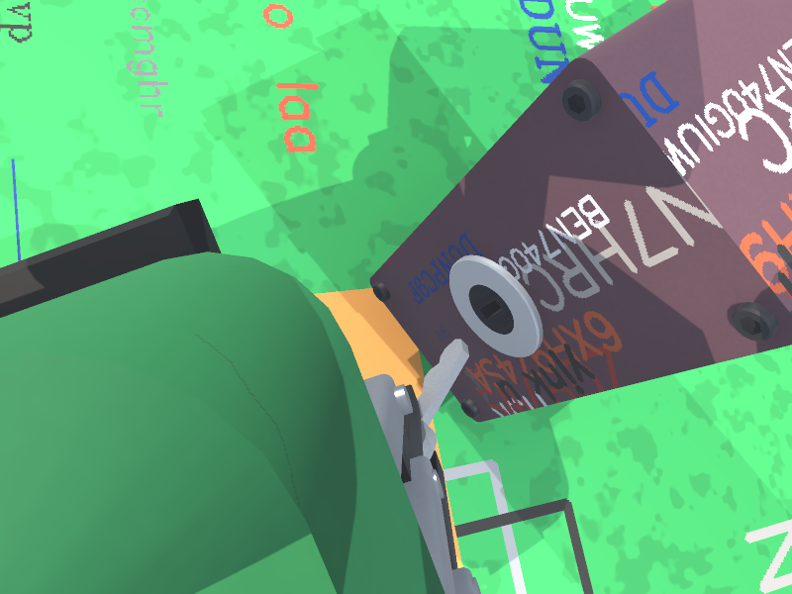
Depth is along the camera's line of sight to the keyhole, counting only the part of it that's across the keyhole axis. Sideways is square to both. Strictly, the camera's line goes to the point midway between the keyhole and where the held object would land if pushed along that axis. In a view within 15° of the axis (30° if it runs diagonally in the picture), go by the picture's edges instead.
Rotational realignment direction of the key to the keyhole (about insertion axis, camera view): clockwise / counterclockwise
counterclockwise

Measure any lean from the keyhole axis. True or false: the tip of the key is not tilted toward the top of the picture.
False

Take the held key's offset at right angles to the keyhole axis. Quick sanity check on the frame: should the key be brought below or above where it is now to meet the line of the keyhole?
Above

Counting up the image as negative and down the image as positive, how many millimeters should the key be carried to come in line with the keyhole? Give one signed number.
-1.5 mm

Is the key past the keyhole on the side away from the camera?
Yes

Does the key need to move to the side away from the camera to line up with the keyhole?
No
